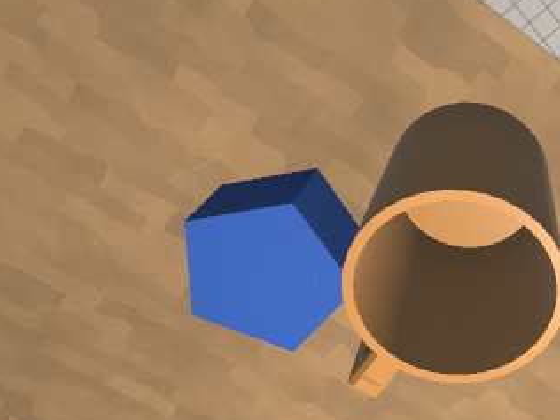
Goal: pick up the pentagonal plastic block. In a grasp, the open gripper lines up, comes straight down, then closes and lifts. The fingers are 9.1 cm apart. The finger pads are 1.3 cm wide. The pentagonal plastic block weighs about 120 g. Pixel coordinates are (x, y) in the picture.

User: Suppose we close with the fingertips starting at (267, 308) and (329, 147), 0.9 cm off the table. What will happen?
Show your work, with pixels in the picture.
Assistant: Way in: clear.
The fingers overlap it by 2.9 cm from their tips.
Width at the pads: 6.9 cm
Once gripped, the pads press on it head-on.
Weight: about 120 g
Center of mass: (278, 256), 0.5 cm horizontally from the middle of where it's gripped
The pads can hold that.
Answer: It's held firmly, and lifts cleanly.
